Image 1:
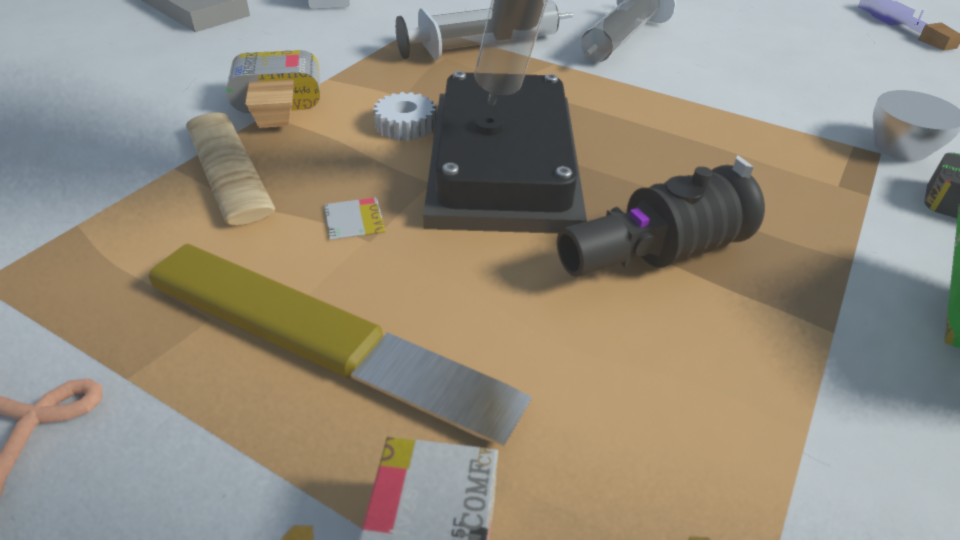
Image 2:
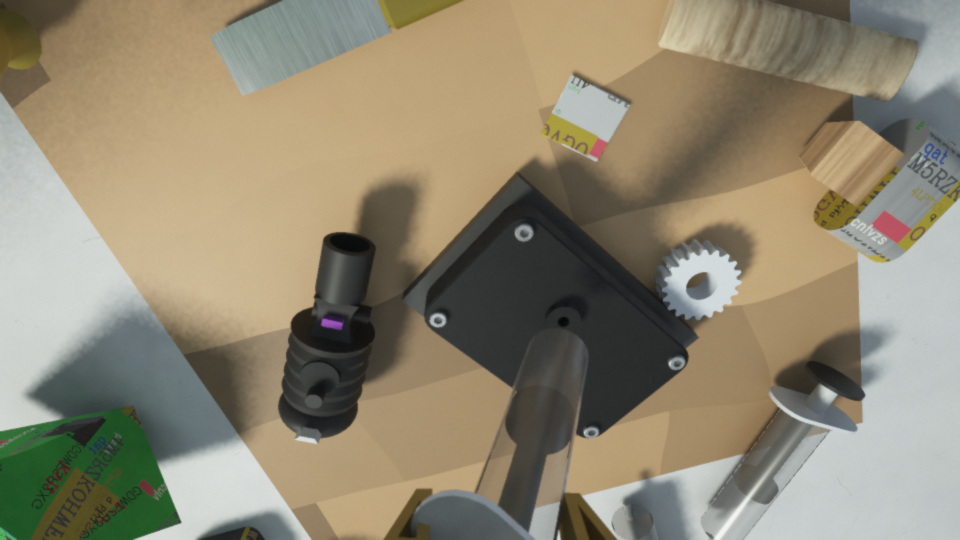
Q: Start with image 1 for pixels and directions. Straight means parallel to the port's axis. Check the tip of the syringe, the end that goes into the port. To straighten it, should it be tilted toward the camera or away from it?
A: Toward the camera
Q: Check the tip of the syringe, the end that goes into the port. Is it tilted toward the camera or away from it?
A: Away from it
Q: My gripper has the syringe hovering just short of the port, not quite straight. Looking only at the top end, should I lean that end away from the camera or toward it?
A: Away from the camera.
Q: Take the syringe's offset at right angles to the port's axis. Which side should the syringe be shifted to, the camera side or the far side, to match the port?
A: The far side, 1.6 mm.
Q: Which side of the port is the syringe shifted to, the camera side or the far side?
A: The camera side, 1.6 mm.
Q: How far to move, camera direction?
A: 1.6 mm away from the camera.
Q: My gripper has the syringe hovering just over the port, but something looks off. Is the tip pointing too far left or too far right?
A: Too far left.
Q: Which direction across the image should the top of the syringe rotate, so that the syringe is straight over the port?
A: Left
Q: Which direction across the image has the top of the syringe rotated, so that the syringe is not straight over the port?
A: Right
